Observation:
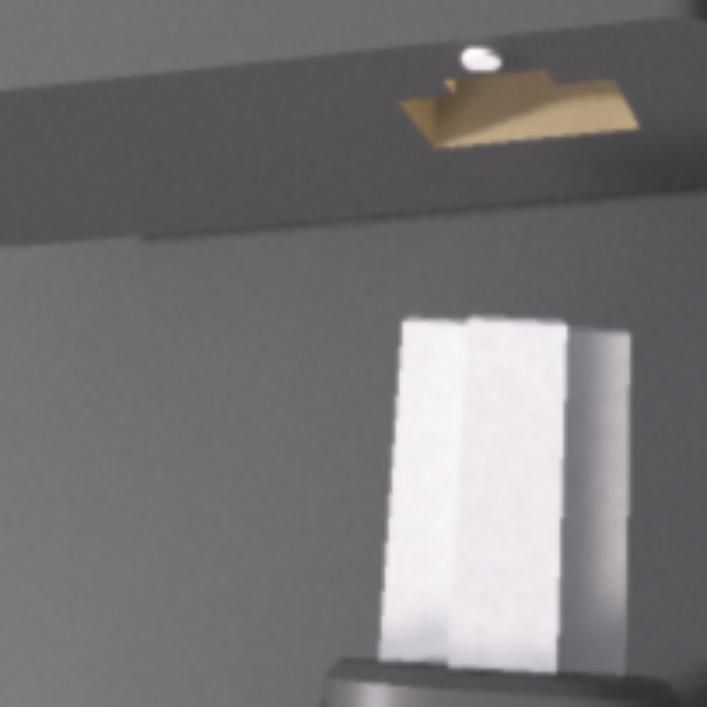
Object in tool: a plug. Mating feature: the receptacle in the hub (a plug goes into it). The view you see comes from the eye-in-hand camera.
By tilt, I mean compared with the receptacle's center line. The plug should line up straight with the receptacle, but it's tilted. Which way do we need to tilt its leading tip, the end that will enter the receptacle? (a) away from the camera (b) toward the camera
a

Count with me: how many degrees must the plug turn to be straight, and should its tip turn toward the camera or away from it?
9 degrees, away from the camera.

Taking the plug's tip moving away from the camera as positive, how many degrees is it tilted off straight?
-9°

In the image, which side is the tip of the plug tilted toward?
Right

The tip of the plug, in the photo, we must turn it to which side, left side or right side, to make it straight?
left

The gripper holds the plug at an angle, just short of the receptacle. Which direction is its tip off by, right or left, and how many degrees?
Right, 3 degrees

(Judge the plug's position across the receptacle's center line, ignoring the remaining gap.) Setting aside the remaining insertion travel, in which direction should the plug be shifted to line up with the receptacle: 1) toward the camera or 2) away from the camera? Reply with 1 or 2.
2
